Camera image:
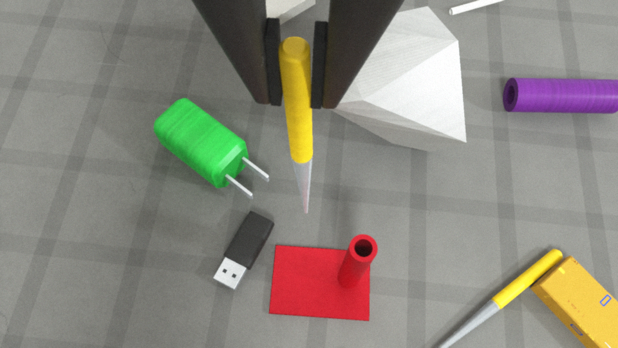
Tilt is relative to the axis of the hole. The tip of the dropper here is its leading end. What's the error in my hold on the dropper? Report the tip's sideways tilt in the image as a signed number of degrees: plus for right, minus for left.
2°

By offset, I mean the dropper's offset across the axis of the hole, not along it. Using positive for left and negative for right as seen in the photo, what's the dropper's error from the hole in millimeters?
+24.3 mm

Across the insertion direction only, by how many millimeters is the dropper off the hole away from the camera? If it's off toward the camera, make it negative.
+5.9 mm

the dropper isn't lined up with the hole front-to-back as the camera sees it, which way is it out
back, away from the camera
